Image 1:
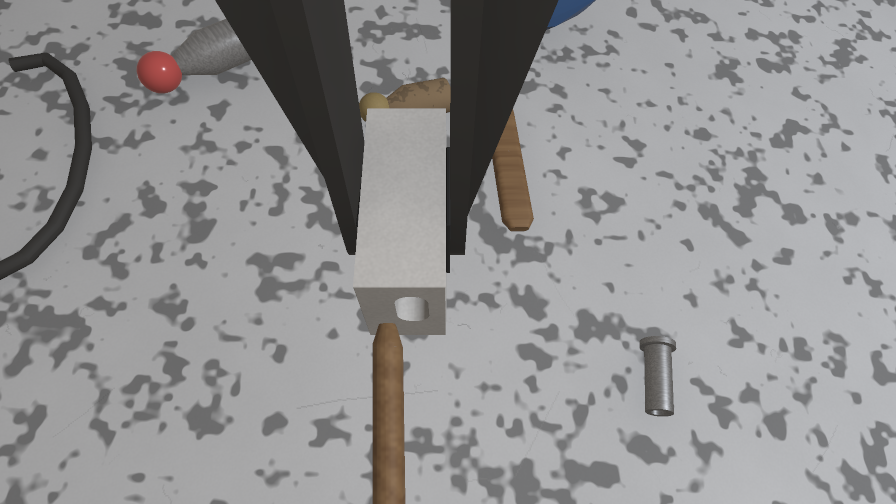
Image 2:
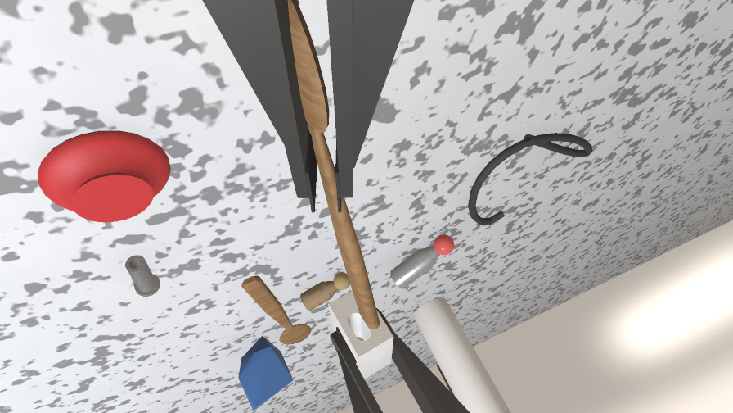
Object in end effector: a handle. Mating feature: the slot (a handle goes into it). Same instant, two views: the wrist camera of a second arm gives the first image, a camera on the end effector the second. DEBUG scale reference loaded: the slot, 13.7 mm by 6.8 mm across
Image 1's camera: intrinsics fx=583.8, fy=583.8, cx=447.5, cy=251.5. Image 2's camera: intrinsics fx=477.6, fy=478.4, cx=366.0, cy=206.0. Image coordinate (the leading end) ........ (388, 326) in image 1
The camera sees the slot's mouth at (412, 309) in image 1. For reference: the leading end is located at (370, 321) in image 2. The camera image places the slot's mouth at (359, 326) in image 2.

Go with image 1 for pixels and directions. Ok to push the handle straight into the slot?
Not yet. Swing the handle's rear end 3.0 degrees to the left and 10.2 degrees nearer to the camera, pivoting on its leading end. Shift the handle 4.8 mm to the right and 1.5 mm further from the camera. Then guide it straight in.
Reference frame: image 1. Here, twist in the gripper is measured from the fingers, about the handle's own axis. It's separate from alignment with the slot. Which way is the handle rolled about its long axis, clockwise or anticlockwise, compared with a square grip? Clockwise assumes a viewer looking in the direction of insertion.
Anticlockwise
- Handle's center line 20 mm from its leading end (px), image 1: (388, 429)
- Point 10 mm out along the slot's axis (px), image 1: (411, 356)
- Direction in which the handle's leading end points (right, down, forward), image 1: [-0.04, -0.96, 0.28]
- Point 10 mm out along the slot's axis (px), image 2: (358, 318)
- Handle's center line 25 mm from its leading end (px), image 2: (362, 292)
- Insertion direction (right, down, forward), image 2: [0.02, 0.54, 0.84]
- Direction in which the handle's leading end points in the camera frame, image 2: [0.14, 0.64, 0.75]
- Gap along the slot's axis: 4.3 mm
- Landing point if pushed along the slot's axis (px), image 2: (370, 325)
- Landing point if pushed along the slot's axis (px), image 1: (388, 306)
